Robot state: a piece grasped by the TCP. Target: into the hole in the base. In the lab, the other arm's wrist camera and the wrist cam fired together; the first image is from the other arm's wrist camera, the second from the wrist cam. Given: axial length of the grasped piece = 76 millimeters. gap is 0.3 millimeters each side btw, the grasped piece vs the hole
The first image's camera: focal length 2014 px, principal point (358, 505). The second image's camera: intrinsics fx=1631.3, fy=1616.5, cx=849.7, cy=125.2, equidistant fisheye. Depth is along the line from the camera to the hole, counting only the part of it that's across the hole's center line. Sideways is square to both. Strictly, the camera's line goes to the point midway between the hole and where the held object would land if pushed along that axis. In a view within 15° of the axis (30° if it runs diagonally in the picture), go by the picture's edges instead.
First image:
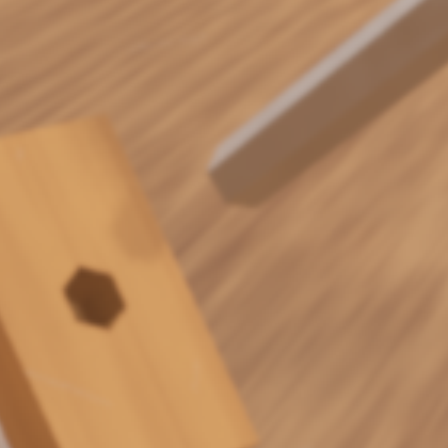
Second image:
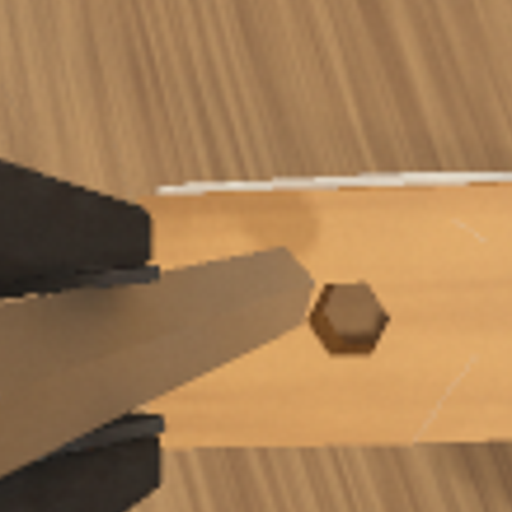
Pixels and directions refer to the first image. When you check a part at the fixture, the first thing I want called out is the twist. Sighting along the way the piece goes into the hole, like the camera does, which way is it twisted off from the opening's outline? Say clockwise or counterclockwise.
counterclockwise
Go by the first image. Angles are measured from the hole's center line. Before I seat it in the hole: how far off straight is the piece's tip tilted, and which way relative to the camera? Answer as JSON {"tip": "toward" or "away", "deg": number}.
{"tip": "toward", "deg": 2}
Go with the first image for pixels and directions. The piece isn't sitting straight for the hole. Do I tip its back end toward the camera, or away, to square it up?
Toward
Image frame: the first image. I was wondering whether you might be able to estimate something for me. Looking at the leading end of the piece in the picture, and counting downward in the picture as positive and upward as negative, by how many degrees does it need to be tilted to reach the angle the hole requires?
+2°
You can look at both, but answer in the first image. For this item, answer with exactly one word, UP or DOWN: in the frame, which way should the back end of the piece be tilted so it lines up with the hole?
UP
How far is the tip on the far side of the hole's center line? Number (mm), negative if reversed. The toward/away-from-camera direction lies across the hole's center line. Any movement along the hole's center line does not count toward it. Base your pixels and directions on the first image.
+6.0
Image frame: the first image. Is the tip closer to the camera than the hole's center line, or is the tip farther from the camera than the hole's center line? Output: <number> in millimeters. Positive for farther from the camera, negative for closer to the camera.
+6.0
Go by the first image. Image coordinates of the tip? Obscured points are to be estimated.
(234, 179)
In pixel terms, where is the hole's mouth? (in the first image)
(94, 298)
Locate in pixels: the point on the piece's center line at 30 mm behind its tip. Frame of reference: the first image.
(397, 52)
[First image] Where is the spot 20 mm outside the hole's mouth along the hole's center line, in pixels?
(174, 229)
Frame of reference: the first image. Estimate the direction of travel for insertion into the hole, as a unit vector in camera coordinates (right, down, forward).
[-0.54, 0.30, 0.79]
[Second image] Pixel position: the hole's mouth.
(348, 319)
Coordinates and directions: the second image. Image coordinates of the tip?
(272, 290)
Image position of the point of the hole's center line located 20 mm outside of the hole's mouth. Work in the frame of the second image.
(311, 346)
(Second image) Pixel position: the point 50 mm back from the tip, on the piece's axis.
(98, 348)
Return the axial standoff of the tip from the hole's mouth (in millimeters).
26.1 mm
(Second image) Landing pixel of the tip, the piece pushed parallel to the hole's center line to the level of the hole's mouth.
(326, 263)
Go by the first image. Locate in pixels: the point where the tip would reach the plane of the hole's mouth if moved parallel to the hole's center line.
(126, 272)
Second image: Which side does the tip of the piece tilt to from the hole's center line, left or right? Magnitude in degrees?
left, 1°
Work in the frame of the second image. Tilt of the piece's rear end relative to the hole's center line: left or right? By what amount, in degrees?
right, 1°
